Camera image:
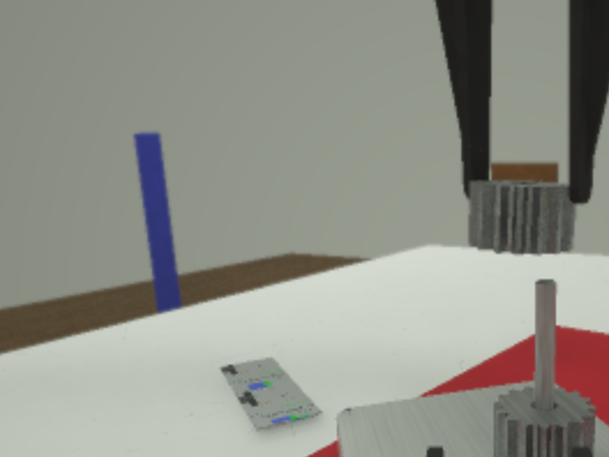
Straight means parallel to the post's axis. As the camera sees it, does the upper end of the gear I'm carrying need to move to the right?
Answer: No
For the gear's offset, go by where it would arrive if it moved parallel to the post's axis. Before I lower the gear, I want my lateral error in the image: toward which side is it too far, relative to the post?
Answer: The left.
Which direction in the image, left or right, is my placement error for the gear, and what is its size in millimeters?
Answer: Left, 9.1 mm
